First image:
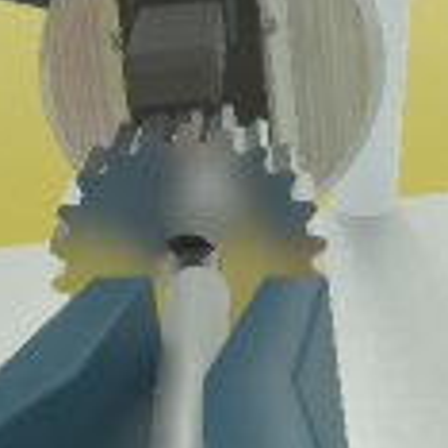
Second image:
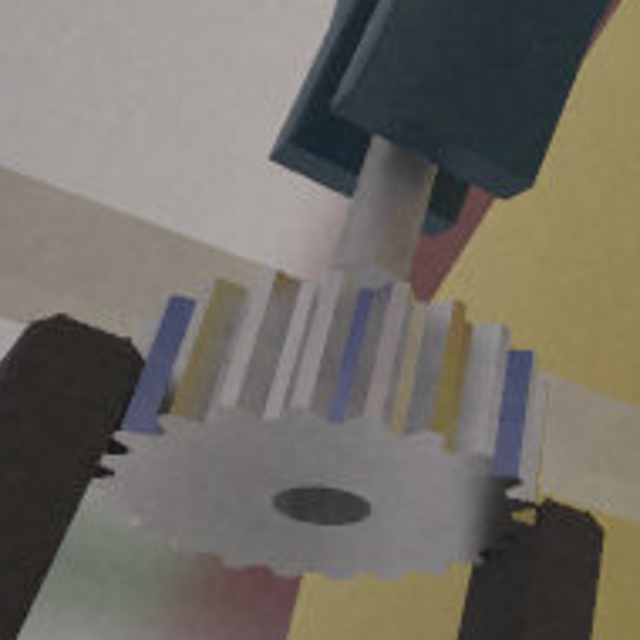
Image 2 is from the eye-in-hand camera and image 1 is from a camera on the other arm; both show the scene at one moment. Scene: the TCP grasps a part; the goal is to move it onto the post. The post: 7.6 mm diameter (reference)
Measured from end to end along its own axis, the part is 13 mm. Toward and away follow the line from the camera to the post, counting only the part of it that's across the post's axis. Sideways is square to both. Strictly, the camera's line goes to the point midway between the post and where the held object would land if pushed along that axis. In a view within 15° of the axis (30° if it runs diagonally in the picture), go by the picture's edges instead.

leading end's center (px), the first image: (188, 264)
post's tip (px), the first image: (197, 295)
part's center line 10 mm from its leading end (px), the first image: (191, 238)
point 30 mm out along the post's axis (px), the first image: (205, 207)
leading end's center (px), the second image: (352, 381)
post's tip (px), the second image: (365, 284)
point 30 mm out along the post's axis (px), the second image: (280, 565)
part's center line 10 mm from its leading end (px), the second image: (329, 478)
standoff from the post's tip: 12.1 mm
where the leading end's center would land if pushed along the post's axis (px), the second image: (381, 280)
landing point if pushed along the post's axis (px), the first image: (184, 304)
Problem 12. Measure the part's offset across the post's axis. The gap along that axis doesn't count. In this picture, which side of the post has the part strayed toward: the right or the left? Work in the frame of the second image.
It has strayed toward the right.
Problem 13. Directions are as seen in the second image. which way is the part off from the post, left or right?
right
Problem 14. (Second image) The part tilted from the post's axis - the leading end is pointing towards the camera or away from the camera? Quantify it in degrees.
0°
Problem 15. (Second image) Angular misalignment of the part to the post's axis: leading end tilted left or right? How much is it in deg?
2° left
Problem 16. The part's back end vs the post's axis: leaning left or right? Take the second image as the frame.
right
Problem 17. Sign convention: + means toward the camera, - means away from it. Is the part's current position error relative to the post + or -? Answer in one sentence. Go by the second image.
The error is +.
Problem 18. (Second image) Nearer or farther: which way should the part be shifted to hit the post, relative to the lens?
Farther
